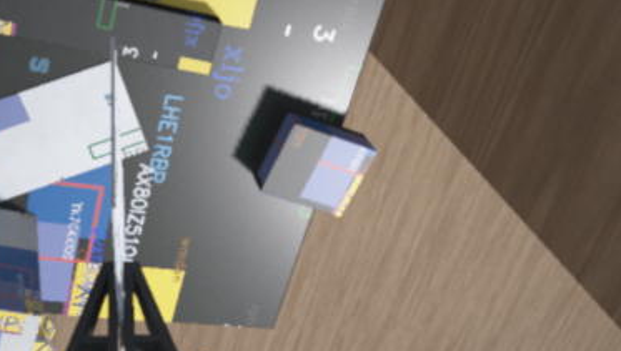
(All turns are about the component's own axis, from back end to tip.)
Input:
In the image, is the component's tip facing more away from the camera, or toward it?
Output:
away

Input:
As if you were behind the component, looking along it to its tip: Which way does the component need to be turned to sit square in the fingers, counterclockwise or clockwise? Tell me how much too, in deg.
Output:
clockwise, 3 degrees

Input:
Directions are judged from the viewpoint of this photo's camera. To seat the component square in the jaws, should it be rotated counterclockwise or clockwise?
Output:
clockwise
